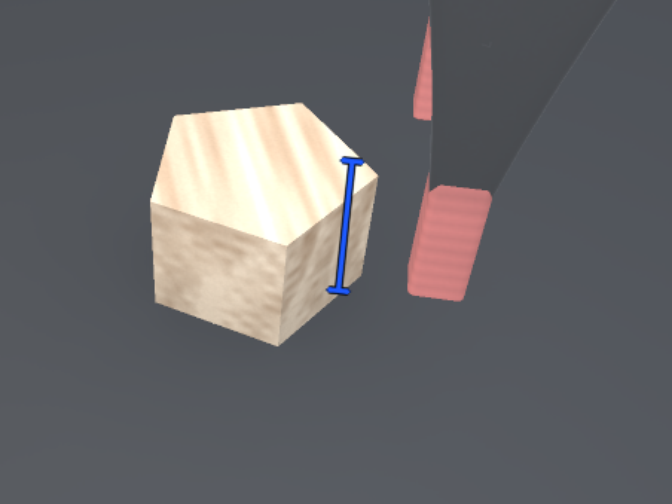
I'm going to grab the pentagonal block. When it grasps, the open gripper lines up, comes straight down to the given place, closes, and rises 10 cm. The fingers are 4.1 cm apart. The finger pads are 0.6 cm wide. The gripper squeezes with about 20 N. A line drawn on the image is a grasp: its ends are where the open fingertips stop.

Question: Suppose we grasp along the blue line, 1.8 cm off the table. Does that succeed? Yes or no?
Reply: No
